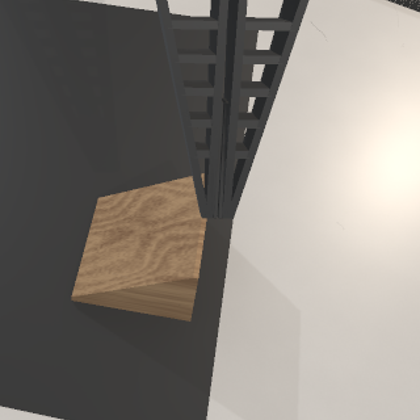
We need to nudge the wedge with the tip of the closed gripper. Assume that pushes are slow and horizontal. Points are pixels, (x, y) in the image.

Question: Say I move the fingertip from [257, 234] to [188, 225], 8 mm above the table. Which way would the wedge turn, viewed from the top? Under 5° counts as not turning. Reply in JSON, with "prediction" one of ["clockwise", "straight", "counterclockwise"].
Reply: {"prediction": "counterclockwise"}
